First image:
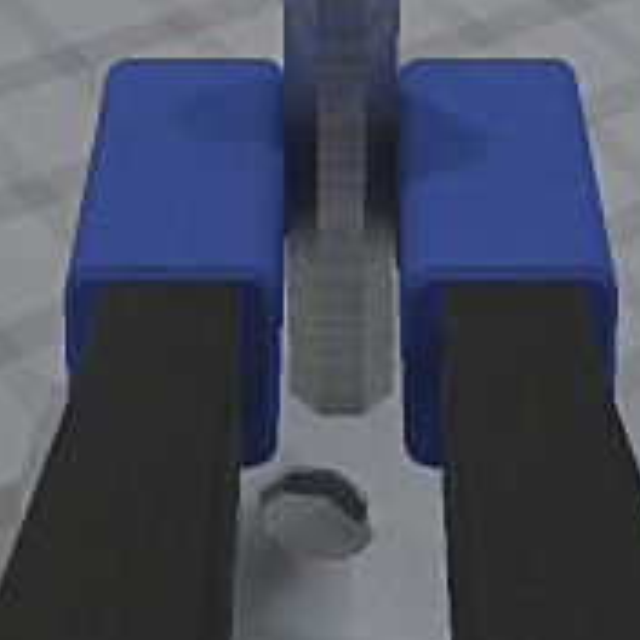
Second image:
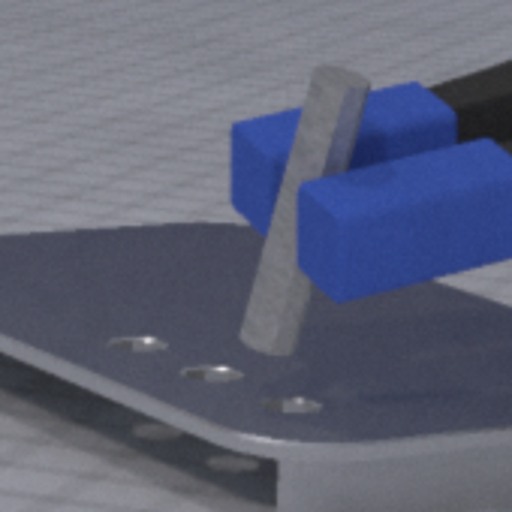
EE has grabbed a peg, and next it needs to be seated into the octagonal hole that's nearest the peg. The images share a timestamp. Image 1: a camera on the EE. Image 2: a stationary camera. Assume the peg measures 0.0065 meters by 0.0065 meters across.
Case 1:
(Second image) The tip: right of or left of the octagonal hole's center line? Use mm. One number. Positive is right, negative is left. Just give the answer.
-3.2
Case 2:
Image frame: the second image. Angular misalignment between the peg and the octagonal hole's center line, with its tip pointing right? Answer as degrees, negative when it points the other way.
-12
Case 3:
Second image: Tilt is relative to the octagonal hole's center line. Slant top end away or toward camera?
away
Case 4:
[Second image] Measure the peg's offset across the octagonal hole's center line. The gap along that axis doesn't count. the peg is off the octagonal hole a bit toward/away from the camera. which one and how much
toward, 2.3 mm
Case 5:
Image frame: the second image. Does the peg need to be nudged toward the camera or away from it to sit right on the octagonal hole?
Away from it
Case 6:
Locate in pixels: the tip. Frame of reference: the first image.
(341, 375)
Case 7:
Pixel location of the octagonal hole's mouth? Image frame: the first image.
(316, 512)
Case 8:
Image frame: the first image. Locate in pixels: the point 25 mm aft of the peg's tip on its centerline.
(341, 77)
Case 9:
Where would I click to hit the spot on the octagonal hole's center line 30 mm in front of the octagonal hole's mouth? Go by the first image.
(439, 143)
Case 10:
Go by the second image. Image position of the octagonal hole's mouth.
(289, 405)
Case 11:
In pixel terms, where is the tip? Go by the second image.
(267, 343)
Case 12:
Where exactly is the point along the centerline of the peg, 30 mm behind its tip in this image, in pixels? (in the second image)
(333, 110)
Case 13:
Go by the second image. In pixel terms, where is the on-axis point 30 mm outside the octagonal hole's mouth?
(304, 158)
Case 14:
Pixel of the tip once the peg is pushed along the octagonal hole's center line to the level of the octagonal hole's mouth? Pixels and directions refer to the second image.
(263, 407)
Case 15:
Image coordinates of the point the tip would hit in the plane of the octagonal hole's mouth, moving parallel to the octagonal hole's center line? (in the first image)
(311, 466)
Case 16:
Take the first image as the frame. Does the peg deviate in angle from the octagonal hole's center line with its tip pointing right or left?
right
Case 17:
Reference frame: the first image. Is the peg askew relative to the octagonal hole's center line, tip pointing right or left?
right
